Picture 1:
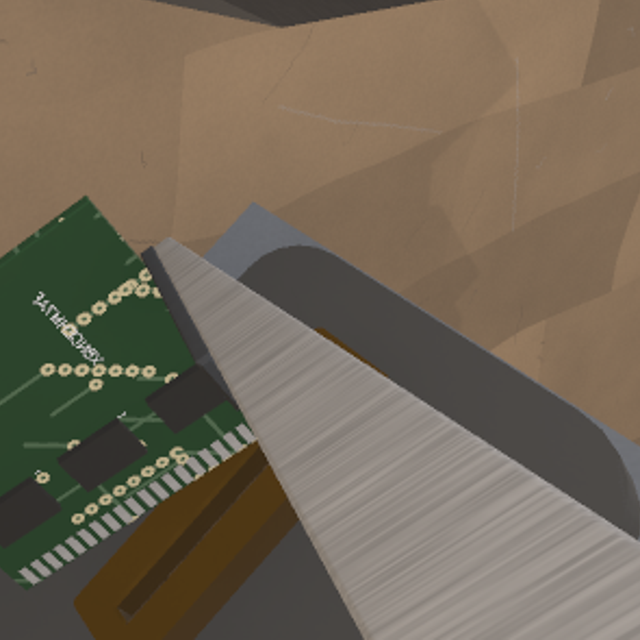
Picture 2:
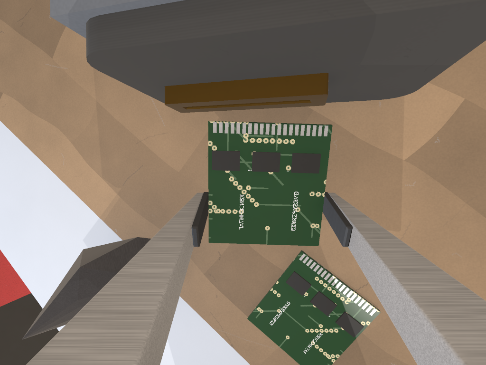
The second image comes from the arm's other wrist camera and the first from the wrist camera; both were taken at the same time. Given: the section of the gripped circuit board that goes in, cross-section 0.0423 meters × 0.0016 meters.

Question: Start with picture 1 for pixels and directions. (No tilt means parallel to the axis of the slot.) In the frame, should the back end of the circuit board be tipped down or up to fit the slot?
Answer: down
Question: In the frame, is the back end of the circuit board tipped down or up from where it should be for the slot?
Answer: up
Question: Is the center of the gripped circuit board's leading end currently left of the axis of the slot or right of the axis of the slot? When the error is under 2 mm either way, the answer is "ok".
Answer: Left
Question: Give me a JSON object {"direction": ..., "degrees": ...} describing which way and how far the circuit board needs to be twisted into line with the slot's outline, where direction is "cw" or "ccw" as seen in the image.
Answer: {"direction": "ccw", "degrees": 14}
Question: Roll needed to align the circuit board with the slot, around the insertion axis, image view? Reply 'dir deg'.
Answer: ccw 14
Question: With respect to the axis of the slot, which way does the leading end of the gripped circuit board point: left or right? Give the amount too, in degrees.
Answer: 2° right
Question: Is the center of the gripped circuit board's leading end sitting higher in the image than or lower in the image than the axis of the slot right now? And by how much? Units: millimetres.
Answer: 1.0 mm lower
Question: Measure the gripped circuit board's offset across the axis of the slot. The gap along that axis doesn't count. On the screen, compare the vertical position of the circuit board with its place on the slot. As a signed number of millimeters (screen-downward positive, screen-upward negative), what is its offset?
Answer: +1.0 mm
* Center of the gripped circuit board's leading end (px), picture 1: (148, 505)
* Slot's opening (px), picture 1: (226, 494)
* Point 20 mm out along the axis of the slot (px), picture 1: (158, 436)
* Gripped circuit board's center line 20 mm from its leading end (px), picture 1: (65, 422)
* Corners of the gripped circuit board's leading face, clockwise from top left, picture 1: (26, 579), (273, 416), (279, 425), (28, 590)
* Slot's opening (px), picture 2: (243, 104)
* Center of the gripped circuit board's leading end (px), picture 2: (270, 122)
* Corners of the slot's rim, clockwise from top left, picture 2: (183, 107), (310, 100), (310, 102), (186, 109)
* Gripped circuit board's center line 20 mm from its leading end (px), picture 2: (267, 179)
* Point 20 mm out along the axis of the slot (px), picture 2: (243, 164)
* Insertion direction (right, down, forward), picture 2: [0.01, -1.00, -0.04]
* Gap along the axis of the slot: 5.4 mm
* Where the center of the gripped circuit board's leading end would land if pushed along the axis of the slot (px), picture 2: (270, 106)
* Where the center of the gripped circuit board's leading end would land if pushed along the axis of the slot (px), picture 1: (167, 519)
